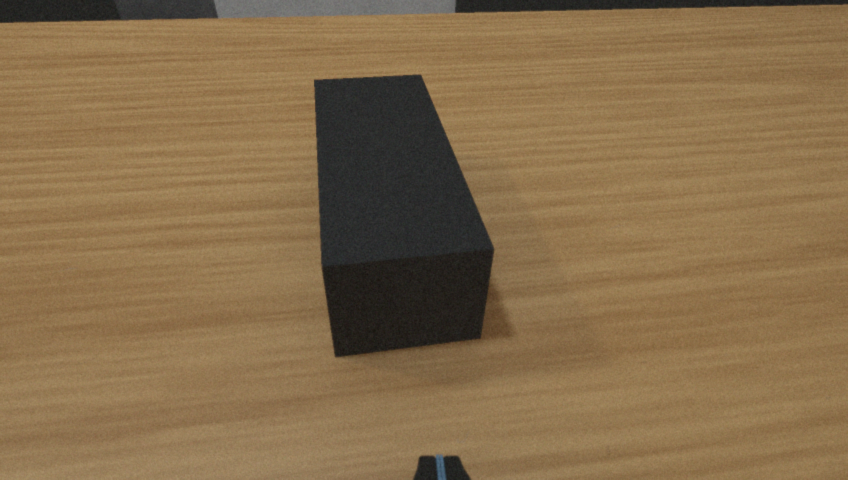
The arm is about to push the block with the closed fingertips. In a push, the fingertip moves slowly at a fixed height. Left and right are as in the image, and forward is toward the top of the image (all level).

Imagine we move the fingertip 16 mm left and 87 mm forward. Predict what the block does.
It slides along with almost no turn.

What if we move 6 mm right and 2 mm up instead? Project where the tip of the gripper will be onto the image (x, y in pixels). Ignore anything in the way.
(458, 468)
